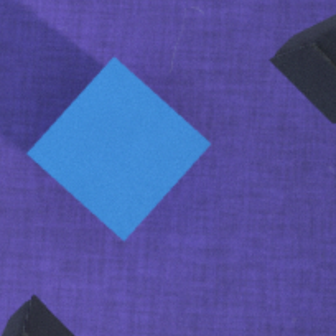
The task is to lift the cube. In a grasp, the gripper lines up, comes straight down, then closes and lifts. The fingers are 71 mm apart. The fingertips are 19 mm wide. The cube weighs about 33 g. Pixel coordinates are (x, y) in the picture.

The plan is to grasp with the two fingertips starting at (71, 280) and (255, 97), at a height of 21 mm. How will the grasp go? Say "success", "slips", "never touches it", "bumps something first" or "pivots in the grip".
success
